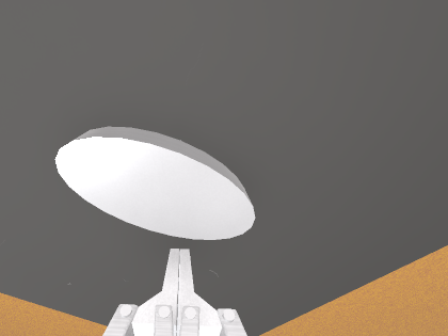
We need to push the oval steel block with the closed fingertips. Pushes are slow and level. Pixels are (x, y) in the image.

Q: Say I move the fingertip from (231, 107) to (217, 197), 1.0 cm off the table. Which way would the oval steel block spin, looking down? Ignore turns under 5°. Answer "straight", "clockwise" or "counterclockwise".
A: clockwise
